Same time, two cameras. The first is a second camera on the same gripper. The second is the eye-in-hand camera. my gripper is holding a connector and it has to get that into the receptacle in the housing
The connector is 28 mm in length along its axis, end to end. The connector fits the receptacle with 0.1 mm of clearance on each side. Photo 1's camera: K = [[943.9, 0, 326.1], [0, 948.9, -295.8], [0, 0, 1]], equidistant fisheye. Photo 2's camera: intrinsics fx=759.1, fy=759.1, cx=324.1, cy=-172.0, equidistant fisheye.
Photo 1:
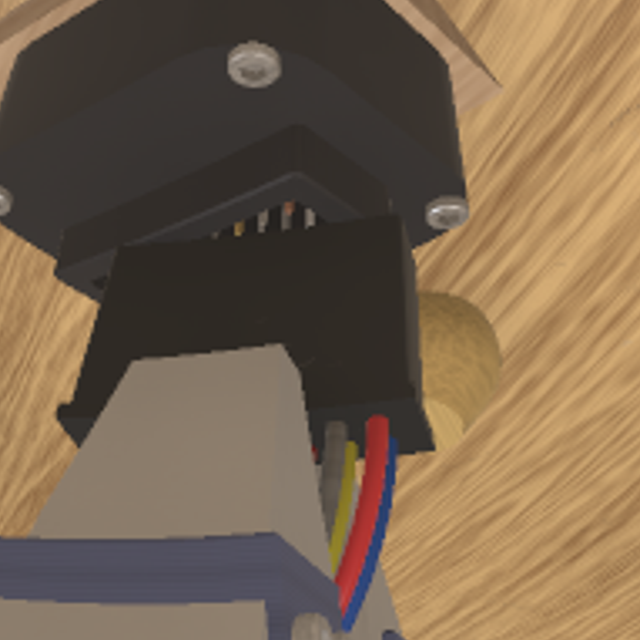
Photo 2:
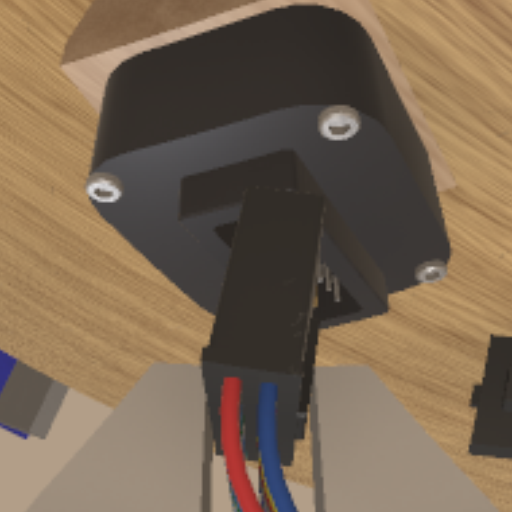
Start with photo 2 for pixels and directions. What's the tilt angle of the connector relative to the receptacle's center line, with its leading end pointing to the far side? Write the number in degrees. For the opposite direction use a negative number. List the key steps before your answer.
If it were straight, the connector would be seen about 59° from end-on
It's seen about 58° from end-on
Its tail end leans 59 - 58 = 1° to the near side, so its leading end points to the far side
Final answer: 1
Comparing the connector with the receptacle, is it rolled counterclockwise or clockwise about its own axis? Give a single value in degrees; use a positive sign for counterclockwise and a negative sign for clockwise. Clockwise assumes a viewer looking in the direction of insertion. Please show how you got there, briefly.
Across its leading end, its midline runs from (246, 253) to (318, 263)
Matched to the receptacle, that would run from (250, 261) to (315, 255)
So it's rolled about 25° clockwise
Final answer: -25
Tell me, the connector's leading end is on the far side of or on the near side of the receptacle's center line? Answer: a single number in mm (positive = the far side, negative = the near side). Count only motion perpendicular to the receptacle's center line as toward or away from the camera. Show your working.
Photo 2: leading end at (282, 258), receptacle at (294, 274)
Photo 1: leading end at (264, 260), receptacle at (212, 264)
Let g be the gap along the axis, d the offset away from photo 2's camera, and s the offset to the right in photo 2
s ≈ -1.7 mm
In photo 2 it looks -2.6 mm out along the axis: 0.86 g + 0.5 d = -2.6
In photo 1 it looks 6.4 mm across the axis (right is positive): -0.91 d + 0.42 s = 6.4
Solving: g = 1.5 mm, d = -7.8 mm
Final answer: -7.8
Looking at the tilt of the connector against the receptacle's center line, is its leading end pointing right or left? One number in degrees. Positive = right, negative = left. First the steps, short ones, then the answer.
Leading end at (282, 258)
20 mm back along its center line: (261, 372)
If it were straight, that would be at (290, 375)
The difference has a component of 28.3 px left
At about 7.41 px/mm, that's 28.3 / 7.41 = 3.8 mm
Its tail end leans asin(3.8 / 20) = 11° that way, so its leading end points right
Final answer: 11
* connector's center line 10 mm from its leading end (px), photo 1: (257, 320)
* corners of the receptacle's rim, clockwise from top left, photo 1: (87, 282), (293, 198), (352, 237), (146, 315)
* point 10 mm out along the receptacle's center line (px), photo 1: (206, 330)
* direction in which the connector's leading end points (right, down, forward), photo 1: [0.03, -0.24, 0.97]
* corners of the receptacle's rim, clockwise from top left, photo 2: (210, 227), (280, 209), (364, 310), (305, 324)
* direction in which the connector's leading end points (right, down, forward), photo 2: [0.11, -0.42, 0.90]
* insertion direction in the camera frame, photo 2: [-0.09, -0.44, 0.89]
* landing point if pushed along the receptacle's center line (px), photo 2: (282, 250)
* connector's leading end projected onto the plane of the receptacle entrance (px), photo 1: (264, 250)
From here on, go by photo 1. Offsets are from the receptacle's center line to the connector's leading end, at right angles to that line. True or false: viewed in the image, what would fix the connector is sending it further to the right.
False
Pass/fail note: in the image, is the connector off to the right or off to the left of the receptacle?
Off to the right
